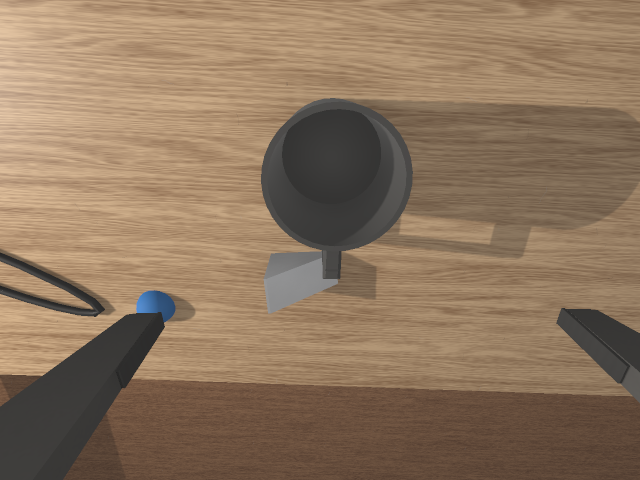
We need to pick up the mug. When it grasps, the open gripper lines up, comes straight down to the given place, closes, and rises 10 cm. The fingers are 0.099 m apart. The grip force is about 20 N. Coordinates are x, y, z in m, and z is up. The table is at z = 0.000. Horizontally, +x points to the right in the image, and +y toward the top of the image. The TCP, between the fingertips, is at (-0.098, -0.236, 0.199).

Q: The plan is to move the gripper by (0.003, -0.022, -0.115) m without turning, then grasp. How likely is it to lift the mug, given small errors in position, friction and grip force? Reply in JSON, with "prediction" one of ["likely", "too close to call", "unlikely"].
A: {"prediction": "unlikely"}

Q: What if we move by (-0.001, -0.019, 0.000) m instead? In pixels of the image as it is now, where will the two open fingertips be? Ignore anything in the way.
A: (172, 375) and (534, 371)

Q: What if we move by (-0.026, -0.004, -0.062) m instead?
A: (166, 236) and (399, 234)

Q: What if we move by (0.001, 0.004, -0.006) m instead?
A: (173, 291) and (551, 288)

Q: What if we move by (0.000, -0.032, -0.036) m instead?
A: (218, 329) and (473, 327)
